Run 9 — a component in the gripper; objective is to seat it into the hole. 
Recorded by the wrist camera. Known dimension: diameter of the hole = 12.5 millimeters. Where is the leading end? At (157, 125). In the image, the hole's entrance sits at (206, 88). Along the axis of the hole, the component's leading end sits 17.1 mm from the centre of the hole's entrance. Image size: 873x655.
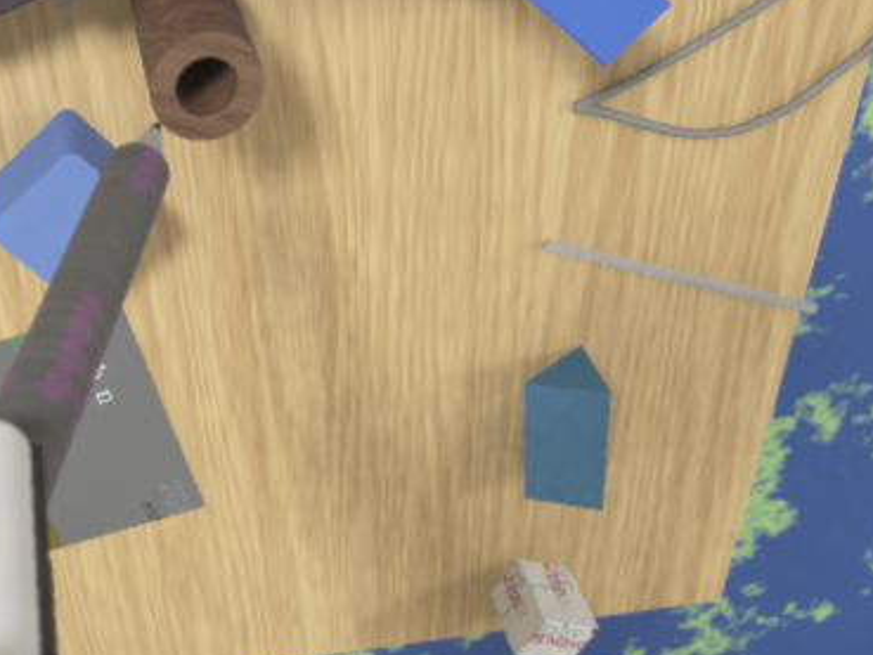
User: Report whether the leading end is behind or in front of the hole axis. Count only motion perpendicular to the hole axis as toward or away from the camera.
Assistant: In front
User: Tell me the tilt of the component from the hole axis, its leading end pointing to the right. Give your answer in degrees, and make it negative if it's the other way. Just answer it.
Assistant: 16.1
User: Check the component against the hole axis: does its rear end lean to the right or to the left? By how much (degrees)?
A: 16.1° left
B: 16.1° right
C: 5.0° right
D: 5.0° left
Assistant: A
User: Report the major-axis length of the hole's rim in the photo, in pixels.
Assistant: 65 px
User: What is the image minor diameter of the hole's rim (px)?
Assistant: 57 px
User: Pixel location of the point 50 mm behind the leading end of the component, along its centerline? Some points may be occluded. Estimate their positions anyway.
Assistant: (97, 268)
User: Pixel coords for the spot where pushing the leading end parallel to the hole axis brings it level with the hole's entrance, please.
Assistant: (148, 86)
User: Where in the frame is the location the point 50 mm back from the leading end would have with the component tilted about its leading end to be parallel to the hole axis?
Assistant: (189, 269)
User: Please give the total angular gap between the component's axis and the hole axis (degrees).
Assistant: 16.7°
